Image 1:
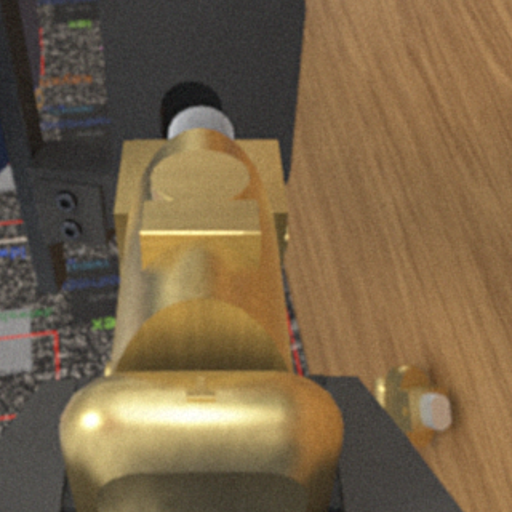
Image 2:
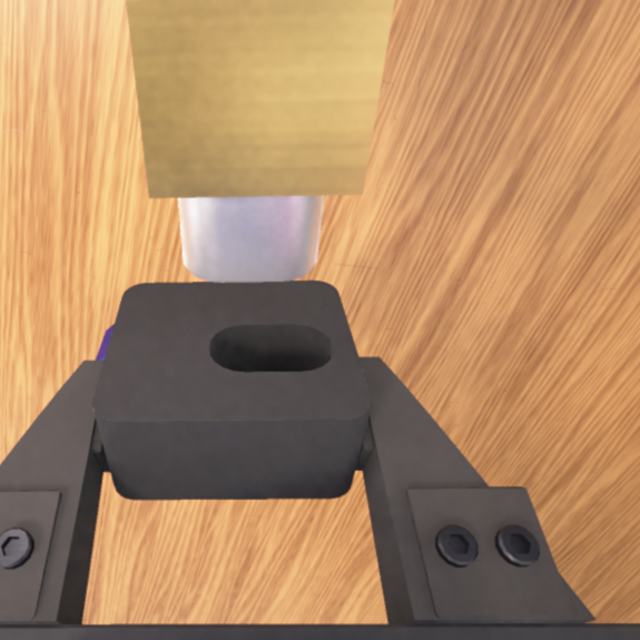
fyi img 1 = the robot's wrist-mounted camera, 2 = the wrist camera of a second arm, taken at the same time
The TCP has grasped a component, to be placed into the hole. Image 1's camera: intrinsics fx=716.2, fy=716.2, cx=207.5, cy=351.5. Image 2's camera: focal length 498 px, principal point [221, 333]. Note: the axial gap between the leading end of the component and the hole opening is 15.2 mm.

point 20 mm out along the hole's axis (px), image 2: [276, 239]

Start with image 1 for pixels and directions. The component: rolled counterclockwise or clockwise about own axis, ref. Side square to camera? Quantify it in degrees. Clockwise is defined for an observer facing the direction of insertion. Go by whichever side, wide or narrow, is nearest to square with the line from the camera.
0°
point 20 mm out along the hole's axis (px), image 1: [190, 189]
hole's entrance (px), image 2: [270, 346]
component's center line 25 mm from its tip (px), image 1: [201, 242]

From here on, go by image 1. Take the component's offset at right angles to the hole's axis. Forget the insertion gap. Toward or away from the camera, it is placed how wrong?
Too much toward the camera

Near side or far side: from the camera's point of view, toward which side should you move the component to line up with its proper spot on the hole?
Far side
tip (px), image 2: [249, 262]
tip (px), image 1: [201, 156]
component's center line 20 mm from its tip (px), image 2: [251, 124]
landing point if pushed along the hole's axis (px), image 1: [201, 114]
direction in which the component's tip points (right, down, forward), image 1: [-0.01, -0.72, 0.69]
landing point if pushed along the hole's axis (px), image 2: [248, 339]

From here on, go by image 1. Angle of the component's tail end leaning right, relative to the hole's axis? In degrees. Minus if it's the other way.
0
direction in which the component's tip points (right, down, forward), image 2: [0.02, 0.78, 0.63]
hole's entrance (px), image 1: [191, 131]
